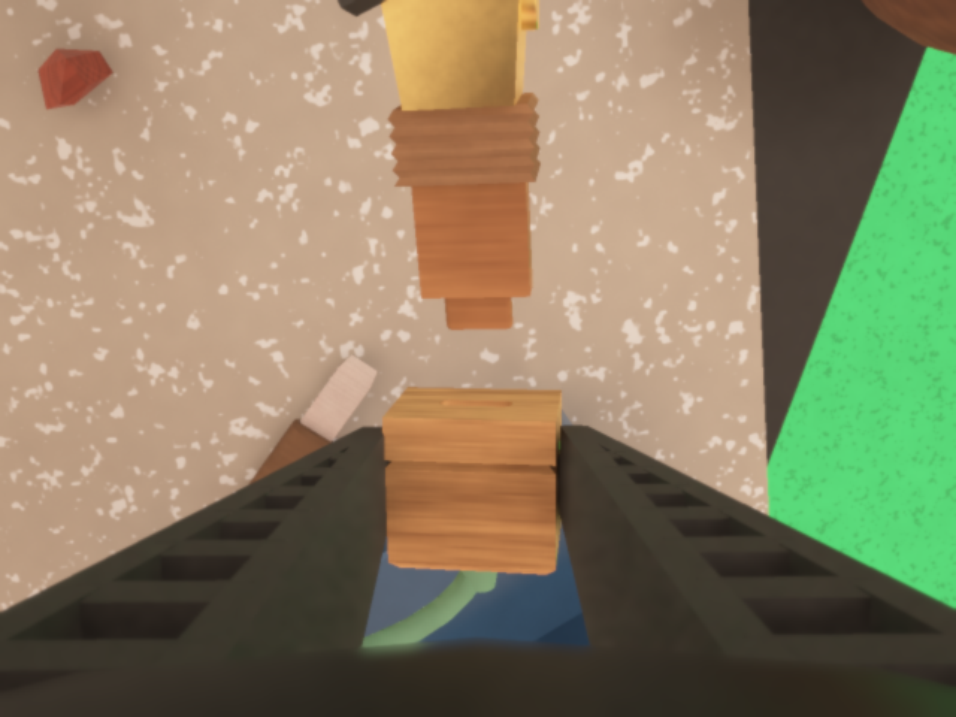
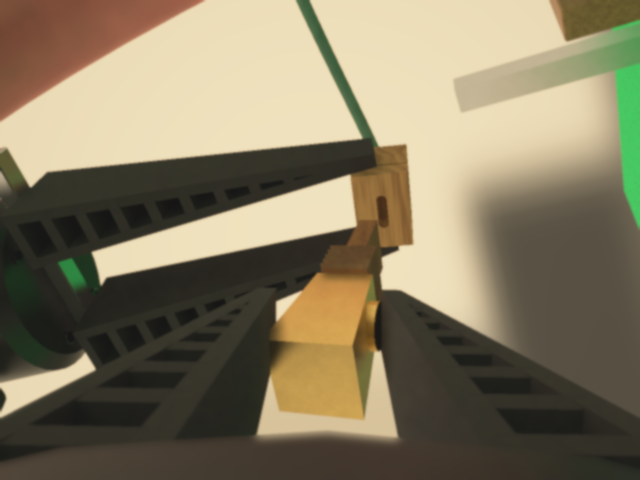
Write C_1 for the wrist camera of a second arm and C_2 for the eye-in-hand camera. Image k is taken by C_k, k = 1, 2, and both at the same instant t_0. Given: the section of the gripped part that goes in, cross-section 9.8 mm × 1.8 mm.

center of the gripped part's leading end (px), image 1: [479, 327]
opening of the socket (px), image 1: [476, 403]
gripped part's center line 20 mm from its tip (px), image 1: [471, 191]
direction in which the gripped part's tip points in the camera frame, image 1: [0.06, 0.92, 0.39]
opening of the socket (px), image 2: [382, 212]
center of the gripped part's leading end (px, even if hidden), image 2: [375, 235]
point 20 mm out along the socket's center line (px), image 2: [381, 245]
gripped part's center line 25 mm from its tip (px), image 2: [355, 282]
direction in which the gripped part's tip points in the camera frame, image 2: [0.28, -0.49, 0.82]
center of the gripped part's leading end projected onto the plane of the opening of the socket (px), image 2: [376, 215]
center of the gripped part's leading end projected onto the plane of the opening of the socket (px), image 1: [481, 407]
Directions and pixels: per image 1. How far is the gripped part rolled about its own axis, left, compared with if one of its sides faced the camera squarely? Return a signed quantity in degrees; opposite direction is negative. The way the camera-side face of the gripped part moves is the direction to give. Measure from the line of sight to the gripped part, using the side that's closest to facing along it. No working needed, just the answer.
8.1
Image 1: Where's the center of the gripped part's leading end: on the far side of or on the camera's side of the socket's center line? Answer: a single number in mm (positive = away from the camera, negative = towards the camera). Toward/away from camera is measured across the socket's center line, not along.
-2.2
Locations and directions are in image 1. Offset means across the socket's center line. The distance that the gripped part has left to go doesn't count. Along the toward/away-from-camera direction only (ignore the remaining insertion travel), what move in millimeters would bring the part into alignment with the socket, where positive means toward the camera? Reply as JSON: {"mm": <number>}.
{"mm": -2.2}
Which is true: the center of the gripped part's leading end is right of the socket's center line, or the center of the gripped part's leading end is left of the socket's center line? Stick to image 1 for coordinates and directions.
right
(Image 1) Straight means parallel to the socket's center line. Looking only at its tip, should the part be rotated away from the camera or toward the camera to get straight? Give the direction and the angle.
Toward the camera, 9.8°
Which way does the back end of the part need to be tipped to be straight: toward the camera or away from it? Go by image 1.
The back end needs to be tipped away from the camera.
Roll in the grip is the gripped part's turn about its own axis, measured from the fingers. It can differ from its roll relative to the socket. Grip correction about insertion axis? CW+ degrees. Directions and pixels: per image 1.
+9.2°
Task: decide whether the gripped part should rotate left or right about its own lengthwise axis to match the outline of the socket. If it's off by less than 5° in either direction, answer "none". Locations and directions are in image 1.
none
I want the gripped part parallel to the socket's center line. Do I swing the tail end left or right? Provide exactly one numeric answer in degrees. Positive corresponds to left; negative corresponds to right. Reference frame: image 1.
-2.6
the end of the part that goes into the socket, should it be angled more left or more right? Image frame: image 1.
left
